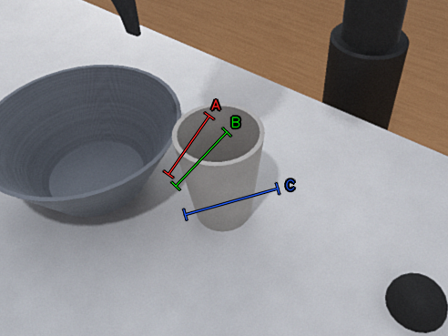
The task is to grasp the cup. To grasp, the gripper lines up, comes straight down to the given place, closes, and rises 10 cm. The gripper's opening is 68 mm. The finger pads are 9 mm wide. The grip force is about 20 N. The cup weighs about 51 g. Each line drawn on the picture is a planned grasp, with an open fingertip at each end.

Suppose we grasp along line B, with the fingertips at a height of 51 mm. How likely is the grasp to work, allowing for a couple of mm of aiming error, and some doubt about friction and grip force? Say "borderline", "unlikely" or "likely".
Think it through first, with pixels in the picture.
Open fingertips: (175, 186) and (226, 132)
Way in: clear.
The fingers overlap it by 35 mm from their tips.
Width at the pads: 58 mm
Once gripped, the pads press on it about 20° from head-on.
Weight: about 51 g
Center of mass: (221, 174), 17 mm horizontally from the middle of where it's gripped
The pads can hold that.
Answer: likely
